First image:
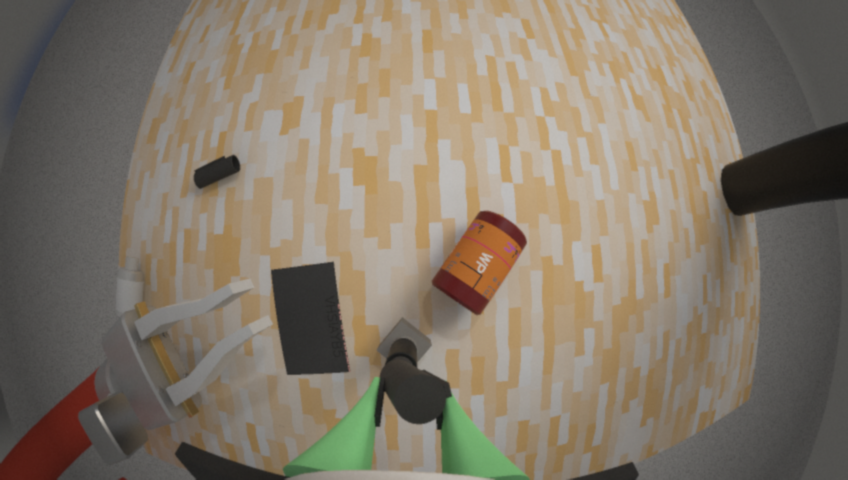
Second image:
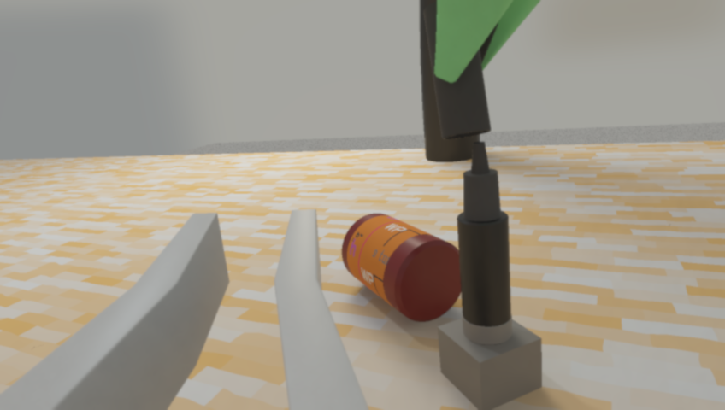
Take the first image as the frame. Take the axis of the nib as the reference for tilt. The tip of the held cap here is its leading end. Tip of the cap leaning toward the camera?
No

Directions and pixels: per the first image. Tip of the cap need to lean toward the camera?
Yes

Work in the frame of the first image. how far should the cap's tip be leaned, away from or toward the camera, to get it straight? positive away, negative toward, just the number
-11°

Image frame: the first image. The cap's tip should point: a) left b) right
b

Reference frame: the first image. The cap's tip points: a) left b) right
a

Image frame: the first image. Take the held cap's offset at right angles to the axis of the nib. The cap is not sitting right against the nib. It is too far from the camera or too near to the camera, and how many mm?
Too near to the camera, by 4.1 mm.
